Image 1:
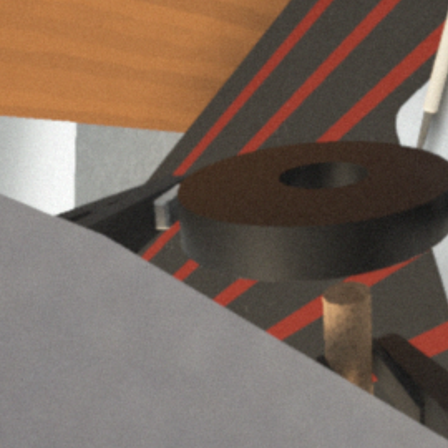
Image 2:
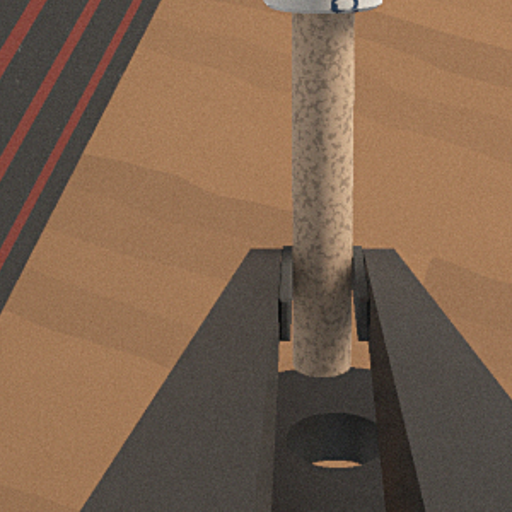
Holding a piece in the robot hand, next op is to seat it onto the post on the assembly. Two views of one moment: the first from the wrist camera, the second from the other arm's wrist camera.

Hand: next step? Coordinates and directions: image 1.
Move the piece 3.2 mm to the right. Then guide it straight on.
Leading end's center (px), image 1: (326, 219)
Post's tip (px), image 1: (346, 292)
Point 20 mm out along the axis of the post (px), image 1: (343, 192)
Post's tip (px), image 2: (321, 363)
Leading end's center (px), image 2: (336, 438)
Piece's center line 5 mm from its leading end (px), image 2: (336, 467)
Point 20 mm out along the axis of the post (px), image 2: (321, 480)
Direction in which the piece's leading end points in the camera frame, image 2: [0.00, -0.97, -0.24]
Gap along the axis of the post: 14.4 mm
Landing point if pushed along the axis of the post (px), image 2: (337, 355)
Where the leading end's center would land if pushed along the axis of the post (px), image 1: (329, 290)
